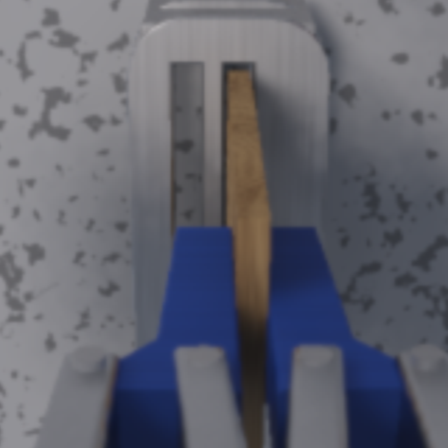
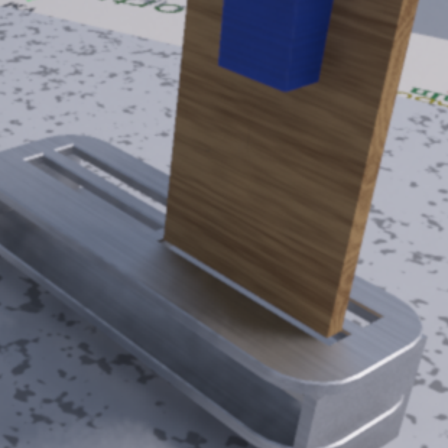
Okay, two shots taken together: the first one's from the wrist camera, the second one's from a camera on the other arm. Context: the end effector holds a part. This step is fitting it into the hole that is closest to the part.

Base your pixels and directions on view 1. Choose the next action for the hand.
It's lined up and straight, so push it straight in.
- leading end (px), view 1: x=237, y=179
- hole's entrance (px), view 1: x=237, y=177
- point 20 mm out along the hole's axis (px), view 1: x=240, y=213
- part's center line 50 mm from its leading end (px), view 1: x=245, y=282
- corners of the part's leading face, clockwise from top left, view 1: x=227, y=70, x=250, y=70, x=246, y=281, x=226, y=281
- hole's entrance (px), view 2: x=247, y=284
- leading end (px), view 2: x=245, y=282
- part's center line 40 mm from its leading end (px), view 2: x=272, y=116
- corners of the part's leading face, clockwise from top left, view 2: x=163, y=240, x=177, y=234, x=341, y=331, x=326, y=339
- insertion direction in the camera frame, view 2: [-0.01, 0.84, 0.55]
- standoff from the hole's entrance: 0.2 mm
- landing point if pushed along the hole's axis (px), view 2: x=245, y=283
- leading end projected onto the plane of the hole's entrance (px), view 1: x=237, y=179
